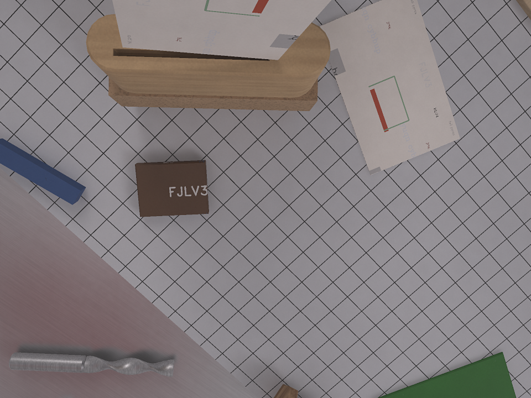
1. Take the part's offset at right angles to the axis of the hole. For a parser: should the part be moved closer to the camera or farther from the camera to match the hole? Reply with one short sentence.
It should be moved farther from the camera.
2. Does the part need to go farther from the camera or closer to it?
Farther from the camera, by 1.8 mm.
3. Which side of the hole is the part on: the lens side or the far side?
the lens side
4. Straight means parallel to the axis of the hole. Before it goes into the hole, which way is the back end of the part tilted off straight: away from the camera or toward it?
The back end is tilted 3° toward the camera.
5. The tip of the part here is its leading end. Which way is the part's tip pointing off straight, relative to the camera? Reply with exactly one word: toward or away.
away
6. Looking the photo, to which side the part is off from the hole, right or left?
Right
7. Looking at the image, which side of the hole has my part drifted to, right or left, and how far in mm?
Right, 3.9 mm
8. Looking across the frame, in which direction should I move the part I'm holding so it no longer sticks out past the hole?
To the left.
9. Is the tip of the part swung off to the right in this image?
No.
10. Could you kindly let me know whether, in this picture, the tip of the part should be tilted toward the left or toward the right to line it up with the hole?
The tip should be tilted toward the right.
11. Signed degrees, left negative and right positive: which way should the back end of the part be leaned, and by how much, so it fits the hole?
-9°
